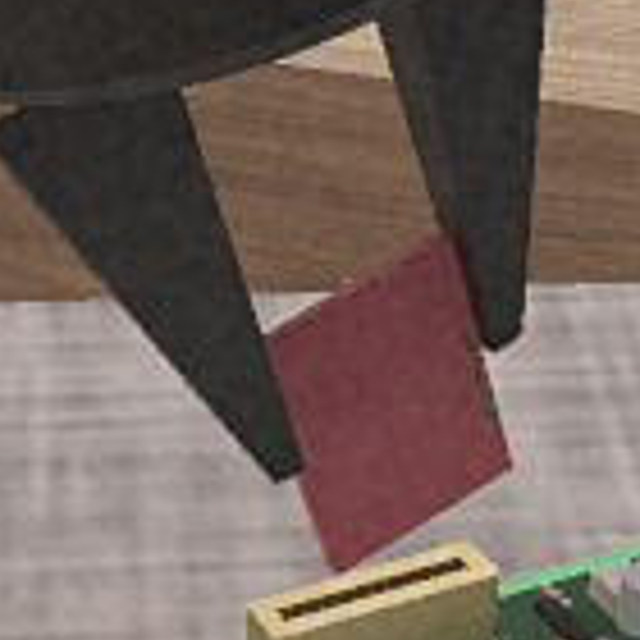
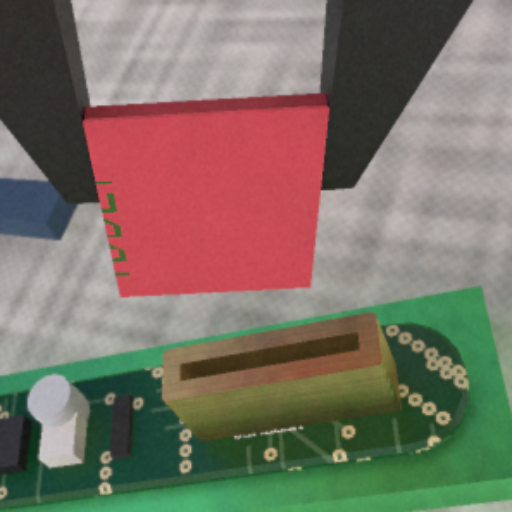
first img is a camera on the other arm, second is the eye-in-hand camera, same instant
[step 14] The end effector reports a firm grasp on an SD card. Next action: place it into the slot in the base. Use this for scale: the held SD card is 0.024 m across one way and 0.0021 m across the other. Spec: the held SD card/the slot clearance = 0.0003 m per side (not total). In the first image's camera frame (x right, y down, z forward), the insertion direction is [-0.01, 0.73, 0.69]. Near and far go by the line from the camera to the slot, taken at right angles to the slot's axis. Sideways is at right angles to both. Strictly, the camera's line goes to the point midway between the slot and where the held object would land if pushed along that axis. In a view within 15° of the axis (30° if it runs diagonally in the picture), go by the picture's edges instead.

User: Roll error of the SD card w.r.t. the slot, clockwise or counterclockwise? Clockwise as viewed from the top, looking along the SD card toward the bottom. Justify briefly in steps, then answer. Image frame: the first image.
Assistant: Across its bottom, its midline runs from (332, 574) to (509, 464)
Matched to the slot, that would run from (331, 572) to (511, 466)
So it's rolled about 2° counterclockwise
Final answer: counterclockwise

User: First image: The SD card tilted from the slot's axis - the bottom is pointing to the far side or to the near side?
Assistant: far side

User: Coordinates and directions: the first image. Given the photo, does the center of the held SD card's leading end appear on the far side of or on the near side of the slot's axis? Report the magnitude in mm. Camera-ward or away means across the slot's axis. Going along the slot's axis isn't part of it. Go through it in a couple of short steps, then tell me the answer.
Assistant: The first image: bottom at (421, 519), slot at (374, 588)
The second image: bottom at (214, 286), slot at (266, 357)
Let g be the gap along the axis, d the offset away from the first image's camera, and s the offset to the right in the first image
s ≈ 5.1 mm
In the first image it looks 7.8 mm out along the axis: 0.82 g + 0.57 d - 0.01 s = 7.8
In the second image it looks 10.9 mm out along the axis: 0.54 g - 0.48 d + 0.7 s = 10.9
Solving: g = 11.3 mm, d = -2.5 mm
Final answer: near side, 2.5 mm

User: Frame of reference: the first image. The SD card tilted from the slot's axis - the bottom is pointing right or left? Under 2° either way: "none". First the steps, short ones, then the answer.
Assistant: Bottom at (421, 519)
30 mm back along its center line: (353, 305)
If it were straight, that would be at (432, 273)
The difference has a component of 77.8 px left
At about 9.65 px/mm, that's 77.8 / 9.65 = 8.1 mm
Its top leans asin(8.1 / 30) = 16° that way, so its bottom points right
Final answer: right

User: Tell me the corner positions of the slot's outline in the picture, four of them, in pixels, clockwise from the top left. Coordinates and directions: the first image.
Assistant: (274, 609), (460, 556), (471, 567), (285, 621)

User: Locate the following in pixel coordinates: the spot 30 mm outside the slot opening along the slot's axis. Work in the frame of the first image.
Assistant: (381, 357)

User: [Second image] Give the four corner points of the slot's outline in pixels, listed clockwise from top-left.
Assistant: (180, 363), (357, 332), (359, 349), (180, 381)

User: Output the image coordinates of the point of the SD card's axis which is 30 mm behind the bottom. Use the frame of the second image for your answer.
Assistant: (205, 120)

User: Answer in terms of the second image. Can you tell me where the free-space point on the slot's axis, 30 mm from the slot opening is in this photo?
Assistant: (184, 227)

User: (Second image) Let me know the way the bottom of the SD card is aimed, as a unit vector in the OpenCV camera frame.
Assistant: [0.05, 0.61, 0.79]

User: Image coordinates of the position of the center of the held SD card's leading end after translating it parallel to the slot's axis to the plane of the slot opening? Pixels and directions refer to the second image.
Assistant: (242, 329)

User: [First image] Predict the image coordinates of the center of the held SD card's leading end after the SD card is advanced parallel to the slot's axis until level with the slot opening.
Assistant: (417, 602)
